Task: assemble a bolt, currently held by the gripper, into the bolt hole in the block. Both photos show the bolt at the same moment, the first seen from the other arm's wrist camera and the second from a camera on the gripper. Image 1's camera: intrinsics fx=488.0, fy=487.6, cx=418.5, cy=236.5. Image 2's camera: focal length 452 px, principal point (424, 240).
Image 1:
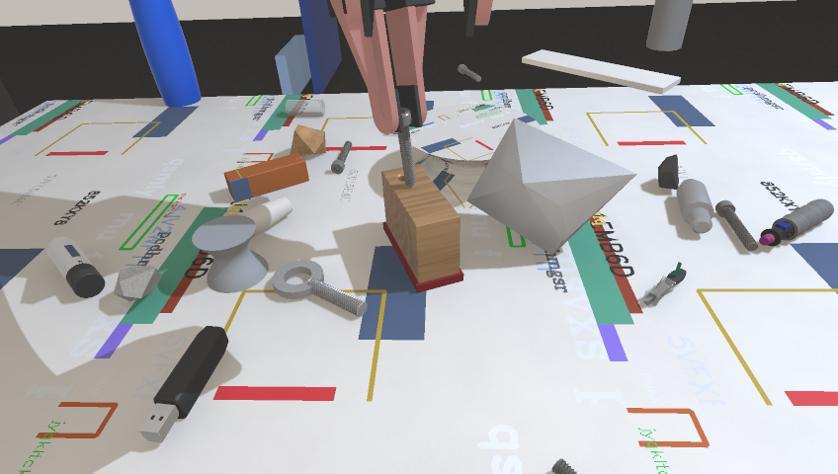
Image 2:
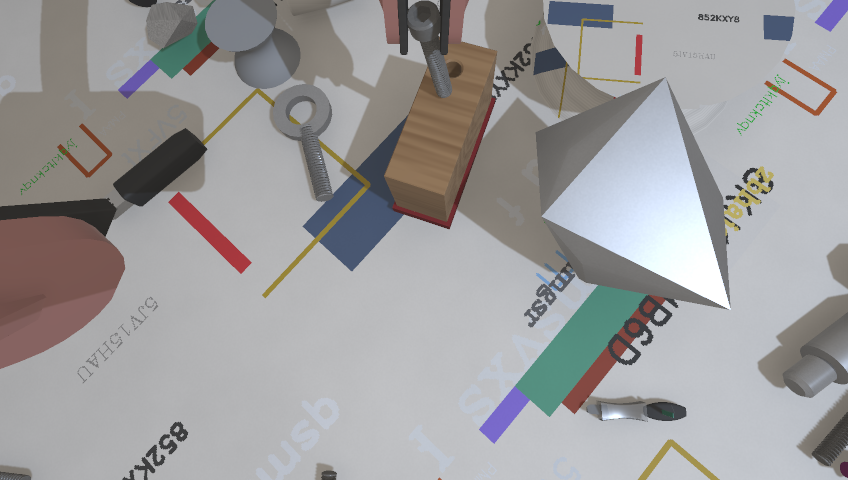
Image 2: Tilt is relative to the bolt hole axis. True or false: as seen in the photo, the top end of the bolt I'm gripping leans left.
True
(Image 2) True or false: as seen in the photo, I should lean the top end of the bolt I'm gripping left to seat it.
False
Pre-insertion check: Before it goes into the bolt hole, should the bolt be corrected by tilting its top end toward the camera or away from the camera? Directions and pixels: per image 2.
Its top end should be tilted 2° away from the camera.
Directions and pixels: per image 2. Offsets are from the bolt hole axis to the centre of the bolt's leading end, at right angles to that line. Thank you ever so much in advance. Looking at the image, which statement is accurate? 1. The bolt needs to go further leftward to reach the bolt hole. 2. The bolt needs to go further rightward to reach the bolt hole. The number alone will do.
2
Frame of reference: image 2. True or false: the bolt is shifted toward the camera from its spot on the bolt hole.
True
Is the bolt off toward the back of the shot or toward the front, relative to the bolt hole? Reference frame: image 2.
Toward the front
